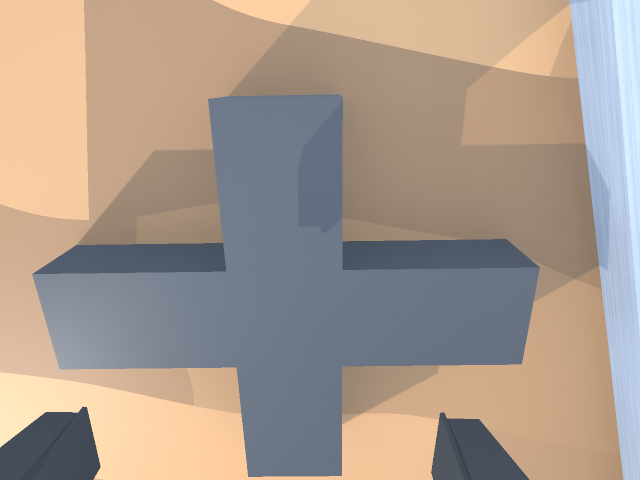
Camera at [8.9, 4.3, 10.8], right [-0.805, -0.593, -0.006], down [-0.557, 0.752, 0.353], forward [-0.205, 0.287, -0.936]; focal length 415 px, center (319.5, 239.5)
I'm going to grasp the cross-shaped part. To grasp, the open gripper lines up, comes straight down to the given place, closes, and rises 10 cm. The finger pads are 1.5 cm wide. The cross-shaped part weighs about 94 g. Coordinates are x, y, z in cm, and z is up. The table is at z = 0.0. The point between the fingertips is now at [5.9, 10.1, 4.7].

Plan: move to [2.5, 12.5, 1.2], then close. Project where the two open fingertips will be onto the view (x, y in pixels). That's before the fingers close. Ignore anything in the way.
[222, 445] and [437, 448]

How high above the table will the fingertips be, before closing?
1.2 cm

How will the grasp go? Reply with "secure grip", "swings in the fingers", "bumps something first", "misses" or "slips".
secure grip
